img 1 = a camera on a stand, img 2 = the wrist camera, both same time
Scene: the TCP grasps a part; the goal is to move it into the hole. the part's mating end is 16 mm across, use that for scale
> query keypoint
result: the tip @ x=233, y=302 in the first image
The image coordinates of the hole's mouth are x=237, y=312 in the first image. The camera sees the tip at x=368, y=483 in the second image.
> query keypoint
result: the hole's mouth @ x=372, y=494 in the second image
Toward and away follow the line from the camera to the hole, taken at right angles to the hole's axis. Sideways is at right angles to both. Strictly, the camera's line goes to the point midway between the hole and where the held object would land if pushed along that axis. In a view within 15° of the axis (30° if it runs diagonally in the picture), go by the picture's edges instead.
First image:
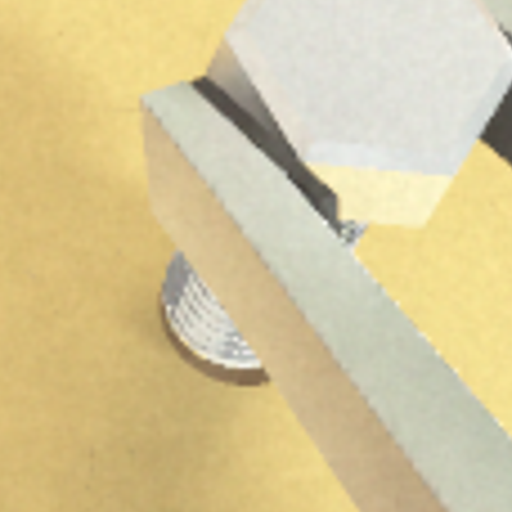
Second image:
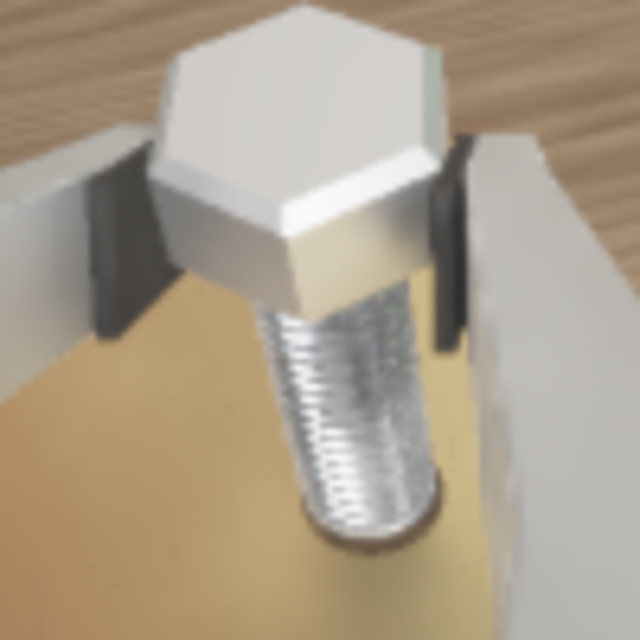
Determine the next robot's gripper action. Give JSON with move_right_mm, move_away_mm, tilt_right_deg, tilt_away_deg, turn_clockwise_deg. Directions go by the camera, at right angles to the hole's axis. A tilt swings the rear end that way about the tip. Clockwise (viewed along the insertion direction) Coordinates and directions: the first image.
{"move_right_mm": 0.8, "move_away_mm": -0.1, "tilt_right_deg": -1, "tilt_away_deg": 1, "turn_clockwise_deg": 0}
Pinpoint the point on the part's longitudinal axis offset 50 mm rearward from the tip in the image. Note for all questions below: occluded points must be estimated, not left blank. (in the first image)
x=346, y=98
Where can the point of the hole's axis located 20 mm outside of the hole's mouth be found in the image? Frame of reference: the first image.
x=279, y=231
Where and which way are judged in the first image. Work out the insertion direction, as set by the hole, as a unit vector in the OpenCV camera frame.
[-0.08, 0.55, 0.83]
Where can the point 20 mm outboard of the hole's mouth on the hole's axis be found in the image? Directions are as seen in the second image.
x=353, y=394
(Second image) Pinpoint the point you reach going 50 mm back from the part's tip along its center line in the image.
x=312, y=194
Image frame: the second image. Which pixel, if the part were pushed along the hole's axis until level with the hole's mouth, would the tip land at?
x=369, y=489
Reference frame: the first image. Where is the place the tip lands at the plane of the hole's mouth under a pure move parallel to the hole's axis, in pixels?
x=231, y=307
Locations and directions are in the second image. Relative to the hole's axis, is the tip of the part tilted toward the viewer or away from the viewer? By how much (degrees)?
away, 1°
